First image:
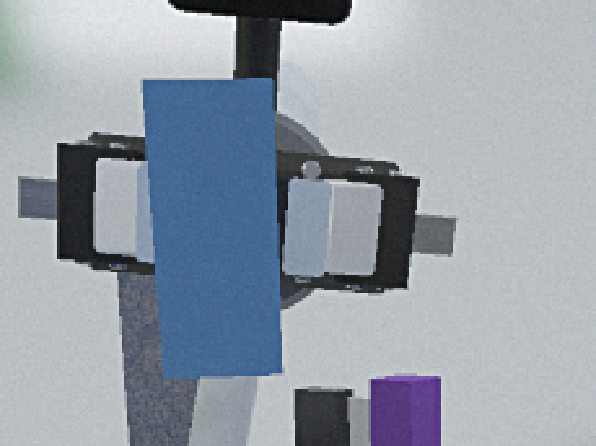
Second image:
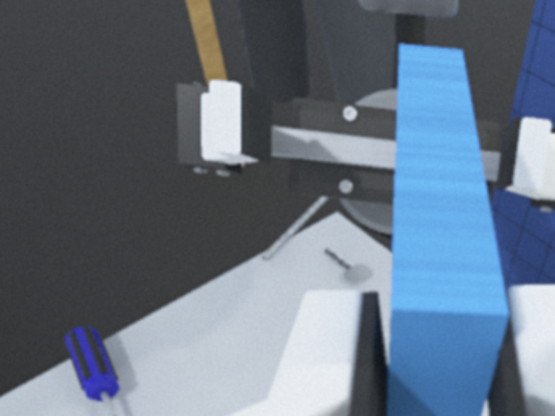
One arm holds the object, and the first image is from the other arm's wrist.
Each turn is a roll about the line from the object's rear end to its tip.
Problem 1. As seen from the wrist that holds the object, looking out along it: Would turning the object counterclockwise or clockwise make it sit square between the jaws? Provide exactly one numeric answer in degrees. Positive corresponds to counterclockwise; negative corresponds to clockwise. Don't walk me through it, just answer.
6.3

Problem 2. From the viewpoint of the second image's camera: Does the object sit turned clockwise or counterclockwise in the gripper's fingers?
clockwise

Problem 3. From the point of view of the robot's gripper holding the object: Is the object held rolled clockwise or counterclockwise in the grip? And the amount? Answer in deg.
clockwise, 6.3°

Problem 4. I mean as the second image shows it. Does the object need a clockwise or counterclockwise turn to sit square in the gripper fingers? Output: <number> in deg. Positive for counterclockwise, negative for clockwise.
6.3
